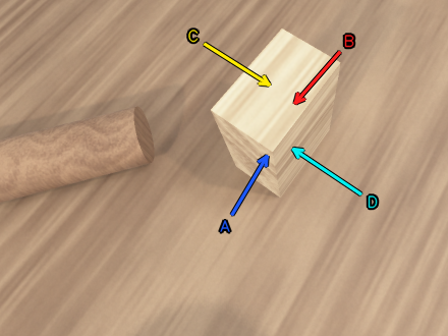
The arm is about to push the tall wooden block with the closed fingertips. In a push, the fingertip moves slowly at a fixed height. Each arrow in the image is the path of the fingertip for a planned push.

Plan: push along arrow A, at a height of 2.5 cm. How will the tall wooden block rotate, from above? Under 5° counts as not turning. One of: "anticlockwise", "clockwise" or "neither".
neither
